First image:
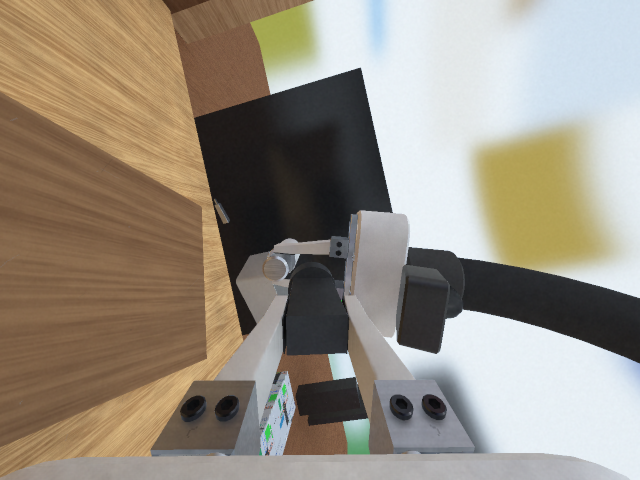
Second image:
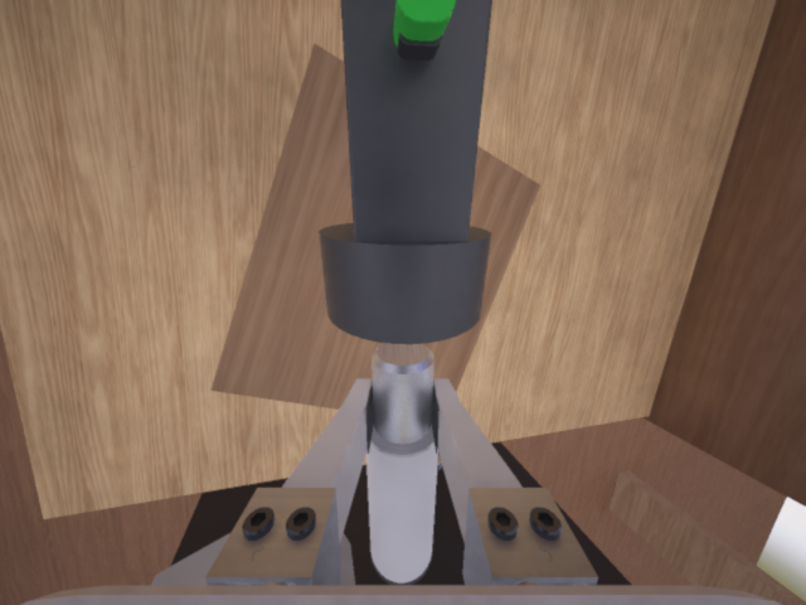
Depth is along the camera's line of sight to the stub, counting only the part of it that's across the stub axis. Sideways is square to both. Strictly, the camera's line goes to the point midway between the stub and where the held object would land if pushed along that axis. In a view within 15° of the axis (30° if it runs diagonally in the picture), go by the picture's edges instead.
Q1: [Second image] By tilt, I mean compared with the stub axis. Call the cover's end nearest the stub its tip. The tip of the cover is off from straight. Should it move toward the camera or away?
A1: toward

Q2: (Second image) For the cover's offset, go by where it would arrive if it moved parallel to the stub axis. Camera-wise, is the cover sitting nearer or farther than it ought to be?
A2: nearer

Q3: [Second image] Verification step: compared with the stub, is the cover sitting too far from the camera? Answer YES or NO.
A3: NO

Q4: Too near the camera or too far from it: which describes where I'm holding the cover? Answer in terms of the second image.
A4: Too near the camera.
